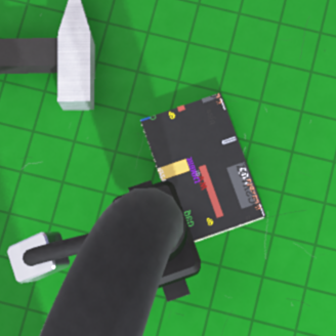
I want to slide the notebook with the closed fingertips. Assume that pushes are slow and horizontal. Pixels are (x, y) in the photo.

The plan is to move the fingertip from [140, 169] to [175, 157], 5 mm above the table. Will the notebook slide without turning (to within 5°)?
No.
